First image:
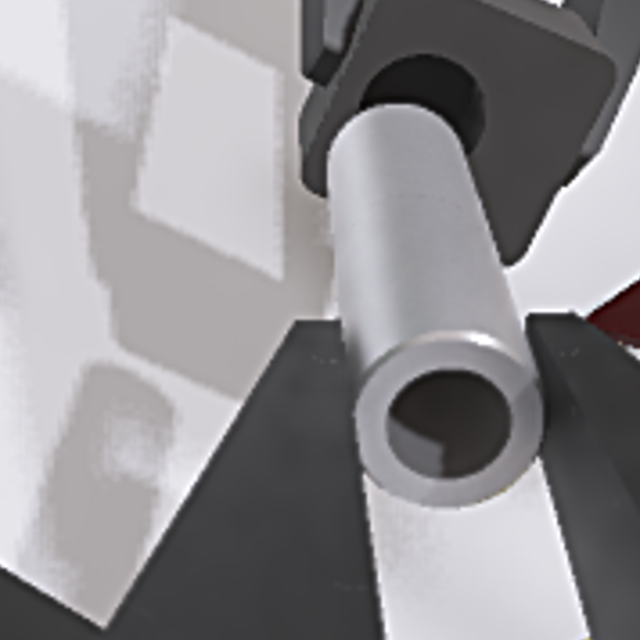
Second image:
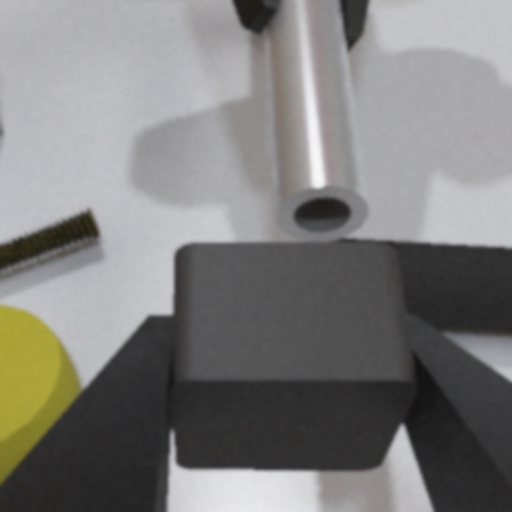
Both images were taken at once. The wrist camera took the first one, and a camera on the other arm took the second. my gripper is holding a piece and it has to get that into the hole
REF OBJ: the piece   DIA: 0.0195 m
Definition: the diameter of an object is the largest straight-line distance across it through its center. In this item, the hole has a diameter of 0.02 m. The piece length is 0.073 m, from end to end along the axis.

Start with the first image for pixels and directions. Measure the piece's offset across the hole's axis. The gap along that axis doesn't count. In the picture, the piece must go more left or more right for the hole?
More right
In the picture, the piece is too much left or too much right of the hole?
Too much left
